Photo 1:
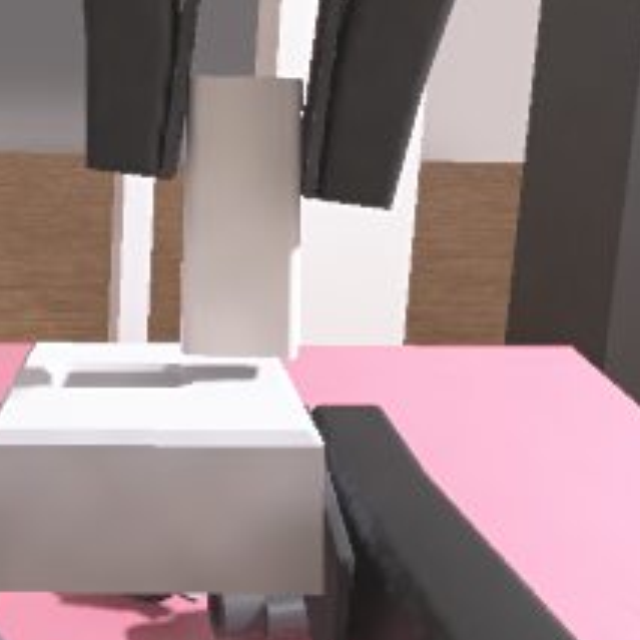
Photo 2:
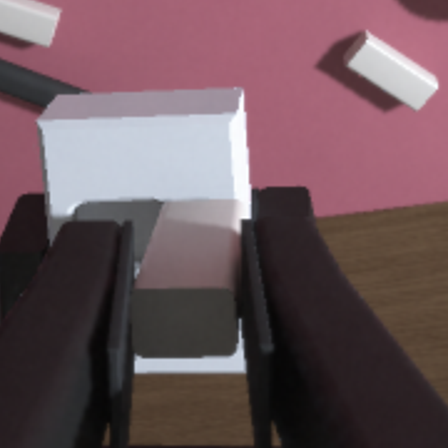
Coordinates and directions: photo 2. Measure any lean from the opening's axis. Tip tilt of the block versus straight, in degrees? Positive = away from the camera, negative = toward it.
+4°

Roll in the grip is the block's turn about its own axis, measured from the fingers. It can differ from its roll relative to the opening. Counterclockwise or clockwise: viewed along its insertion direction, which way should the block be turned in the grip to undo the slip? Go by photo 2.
It should be turned clockwise in the grip.

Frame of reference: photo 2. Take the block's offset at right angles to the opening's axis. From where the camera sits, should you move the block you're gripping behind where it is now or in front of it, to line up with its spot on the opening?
Behind

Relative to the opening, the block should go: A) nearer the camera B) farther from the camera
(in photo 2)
B

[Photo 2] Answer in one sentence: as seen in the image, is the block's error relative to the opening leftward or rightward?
Its error is rightward.

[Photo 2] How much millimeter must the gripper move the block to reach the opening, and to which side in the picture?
13.0 mm to the left
